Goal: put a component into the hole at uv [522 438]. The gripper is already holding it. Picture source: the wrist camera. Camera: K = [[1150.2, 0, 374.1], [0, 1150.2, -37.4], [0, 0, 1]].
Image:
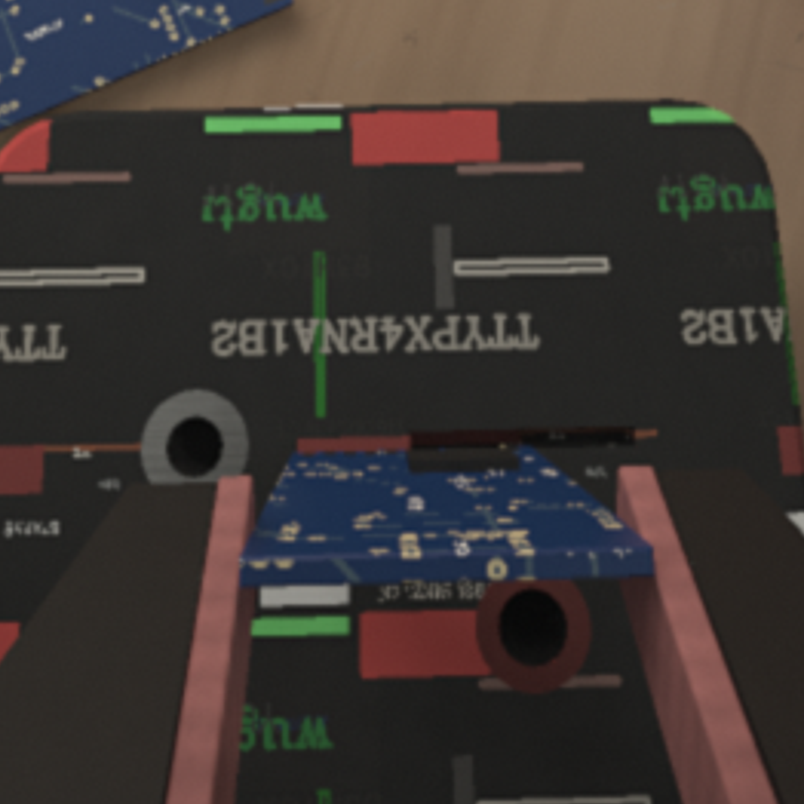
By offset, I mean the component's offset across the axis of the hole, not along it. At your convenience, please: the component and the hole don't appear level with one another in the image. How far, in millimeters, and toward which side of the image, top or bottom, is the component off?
Toward the bottom, 1.1 mm
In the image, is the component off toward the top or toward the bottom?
Bottom
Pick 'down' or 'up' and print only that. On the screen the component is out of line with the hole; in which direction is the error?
down
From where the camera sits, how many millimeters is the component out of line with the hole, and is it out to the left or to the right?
12.0 mm, to the left
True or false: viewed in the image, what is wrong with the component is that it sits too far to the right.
False
